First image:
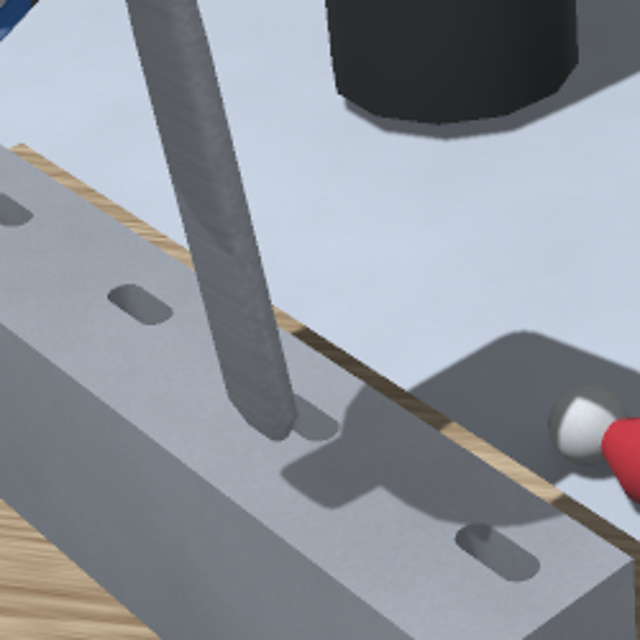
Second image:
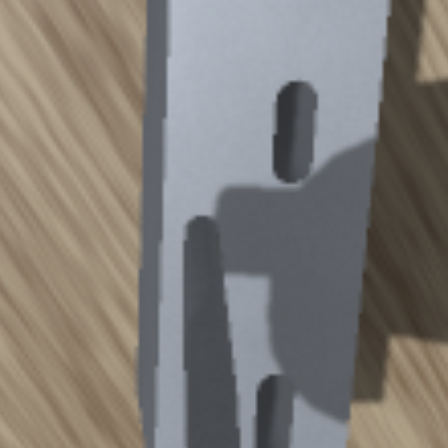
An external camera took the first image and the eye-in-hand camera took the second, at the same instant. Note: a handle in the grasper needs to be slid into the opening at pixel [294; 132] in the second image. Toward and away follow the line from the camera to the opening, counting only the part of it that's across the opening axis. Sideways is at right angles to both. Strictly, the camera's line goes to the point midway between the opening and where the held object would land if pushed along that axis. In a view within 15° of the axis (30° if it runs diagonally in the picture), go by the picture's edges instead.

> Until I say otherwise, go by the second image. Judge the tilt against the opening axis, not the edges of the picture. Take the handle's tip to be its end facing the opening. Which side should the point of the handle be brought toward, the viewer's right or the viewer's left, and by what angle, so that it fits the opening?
The viewer's left, 3°
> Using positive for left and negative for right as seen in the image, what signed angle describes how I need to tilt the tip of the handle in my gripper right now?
3°
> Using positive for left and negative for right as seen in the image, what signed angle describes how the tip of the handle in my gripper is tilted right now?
-3°
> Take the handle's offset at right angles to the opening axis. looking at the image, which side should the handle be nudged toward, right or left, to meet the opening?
right
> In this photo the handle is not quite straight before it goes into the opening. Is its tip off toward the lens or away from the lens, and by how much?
Away from the lens, 4°
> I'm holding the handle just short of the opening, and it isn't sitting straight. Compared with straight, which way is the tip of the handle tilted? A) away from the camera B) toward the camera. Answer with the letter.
A
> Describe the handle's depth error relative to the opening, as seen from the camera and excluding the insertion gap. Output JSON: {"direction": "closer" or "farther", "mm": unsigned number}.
{"direction": "farther", "mm": 6}
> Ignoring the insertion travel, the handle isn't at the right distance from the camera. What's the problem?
It's too far from the camera.
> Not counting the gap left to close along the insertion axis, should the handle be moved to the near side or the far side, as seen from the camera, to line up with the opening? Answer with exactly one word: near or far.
near
